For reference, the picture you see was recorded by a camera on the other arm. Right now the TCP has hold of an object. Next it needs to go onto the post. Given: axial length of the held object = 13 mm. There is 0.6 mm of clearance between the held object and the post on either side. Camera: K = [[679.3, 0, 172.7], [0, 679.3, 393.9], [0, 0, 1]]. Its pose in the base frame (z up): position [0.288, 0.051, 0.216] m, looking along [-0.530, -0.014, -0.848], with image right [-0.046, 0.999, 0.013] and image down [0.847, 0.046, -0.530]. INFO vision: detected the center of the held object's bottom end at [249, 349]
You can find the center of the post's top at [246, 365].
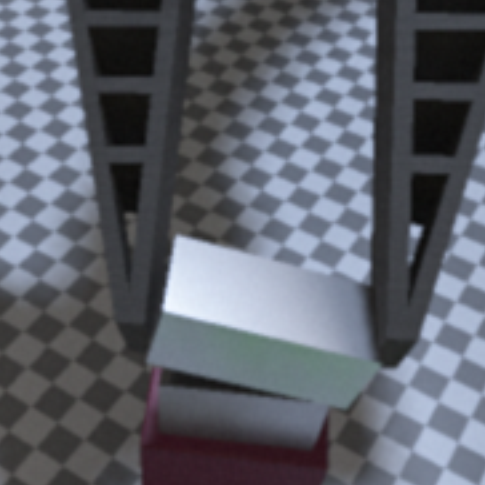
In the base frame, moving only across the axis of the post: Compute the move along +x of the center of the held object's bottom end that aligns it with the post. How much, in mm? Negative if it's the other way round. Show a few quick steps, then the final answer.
Move right ≈ -0.1 mm, along [0.16, 0.99, 0.00]
Move to the far side ≈ 2.2 mm, along [-0.99, 0.16, 0.00]
x: -0.1 × 0.16 + 2.2 × -0.99 = -2.2 mm
Final answer: -2.2
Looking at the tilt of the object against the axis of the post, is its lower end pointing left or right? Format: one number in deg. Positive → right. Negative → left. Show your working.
Lower end at [249, 349]
10 mm back along its center line: [269, 311]
If it were straight, that would be at [256, 312]
The difference has a component of 12.7 px right
At about 6.28 px/mm, that's 12.7 / 6.28 = 2.0 mm
Its rear end leans asin(2.0 / 10) = 12° that way, so its lower end points left
Final answer: -12
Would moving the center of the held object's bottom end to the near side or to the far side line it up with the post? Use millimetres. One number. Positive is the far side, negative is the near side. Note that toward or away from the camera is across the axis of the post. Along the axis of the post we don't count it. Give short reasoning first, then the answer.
Lower end at [249, 349], post at [246, 365]
Gap along the axis ≈ 8.2 mm
Pushed straight on, it lands at [244, 375]
Its miss has a component of 10.0 px to the near side
Scale that way ≈ 4.49 px/mm
Offset = 10.0 / 4.49 = 2.2 mm
Final answer: 2.2
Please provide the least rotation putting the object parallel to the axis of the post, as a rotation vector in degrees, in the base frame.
[12, 3, 0]
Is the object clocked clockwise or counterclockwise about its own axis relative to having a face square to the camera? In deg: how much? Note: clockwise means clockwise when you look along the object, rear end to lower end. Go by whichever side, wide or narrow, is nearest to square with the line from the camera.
18° counterclockwise
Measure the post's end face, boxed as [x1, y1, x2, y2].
[158, 329, 330, 404]
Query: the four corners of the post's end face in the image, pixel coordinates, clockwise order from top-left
[167, 329], [330, 346], [330, 404], [158, 385]
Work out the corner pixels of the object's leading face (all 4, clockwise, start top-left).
[158, 290], [342, 336], [345, 410], [145, 363]
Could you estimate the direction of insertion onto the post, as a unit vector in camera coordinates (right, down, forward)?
[-0.01, 0.53, 0.85]
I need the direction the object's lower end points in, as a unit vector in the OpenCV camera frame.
[-0.23, 0.55, 0.81]
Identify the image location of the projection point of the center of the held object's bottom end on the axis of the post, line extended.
[251, 338]
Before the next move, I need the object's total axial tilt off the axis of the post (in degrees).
13
